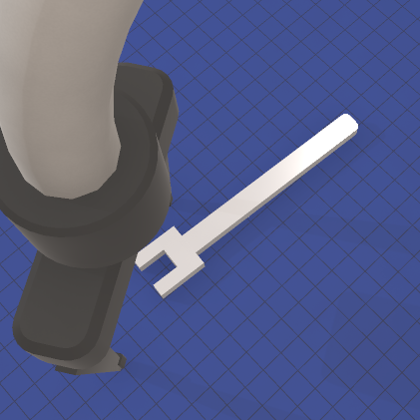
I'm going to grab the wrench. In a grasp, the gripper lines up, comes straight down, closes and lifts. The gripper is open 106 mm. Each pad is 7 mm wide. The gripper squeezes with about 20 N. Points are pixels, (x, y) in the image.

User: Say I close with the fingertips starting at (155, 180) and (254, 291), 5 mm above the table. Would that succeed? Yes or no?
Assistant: Yes
